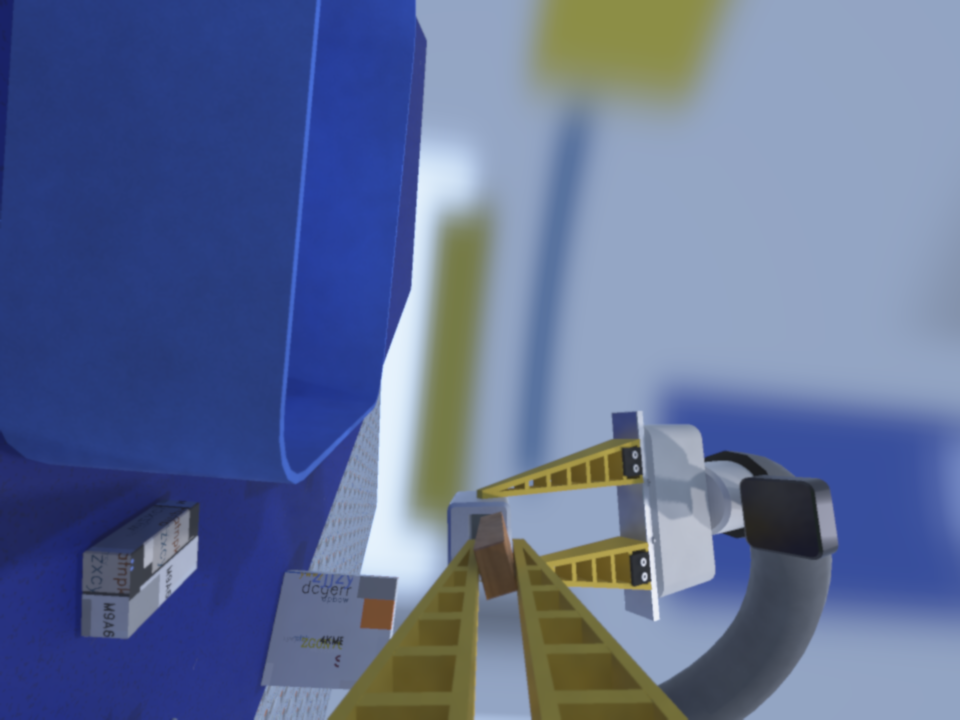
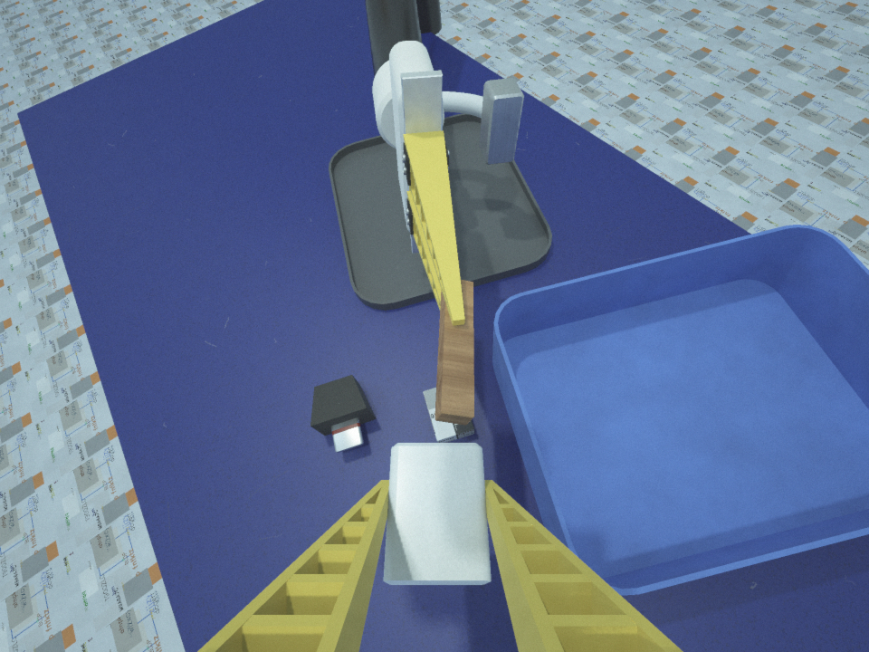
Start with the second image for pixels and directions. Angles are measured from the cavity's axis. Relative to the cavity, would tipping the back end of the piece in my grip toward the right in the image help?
No
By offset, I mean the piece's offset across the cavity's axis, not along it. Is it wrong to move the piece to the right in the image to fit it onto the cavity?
Yes
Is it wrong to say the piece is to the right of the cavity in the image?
No
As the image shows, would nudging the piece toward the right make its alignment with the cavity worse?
Yes
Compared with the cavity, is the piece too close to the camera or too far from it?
Too close
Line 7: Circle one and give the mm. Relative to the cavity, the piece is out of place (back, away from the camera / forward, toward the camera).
Forward, toward the camera, 4 mm
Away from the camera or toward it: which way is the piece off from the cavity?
toward
